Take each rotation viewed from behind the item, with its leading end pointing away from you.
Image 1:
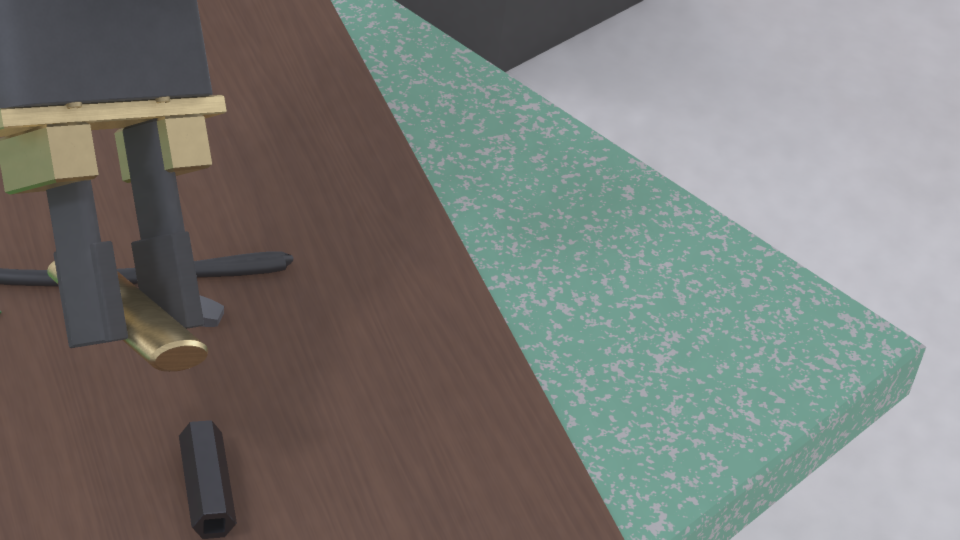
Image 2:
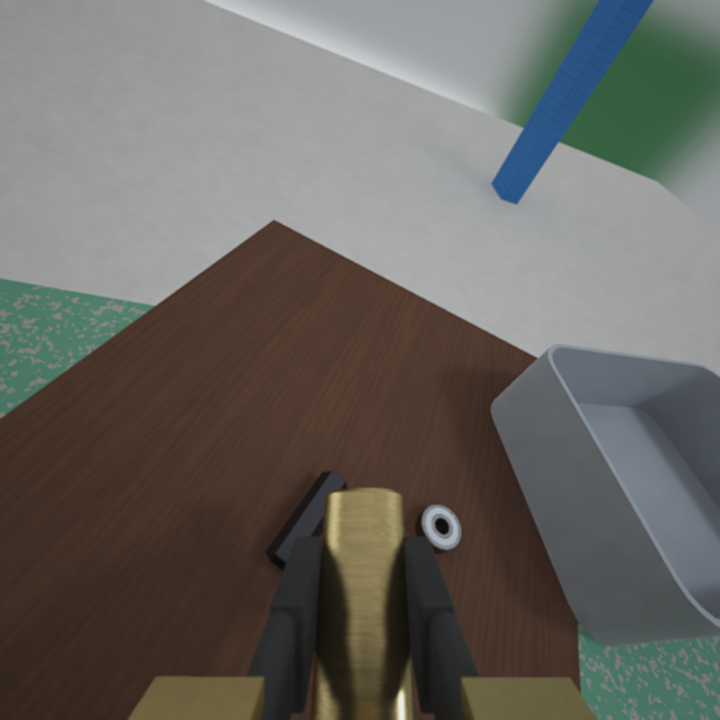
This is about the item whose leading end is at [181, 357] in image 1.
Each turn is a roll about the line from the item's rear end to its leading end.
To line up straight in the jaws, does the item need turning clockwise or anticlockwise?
clockwise
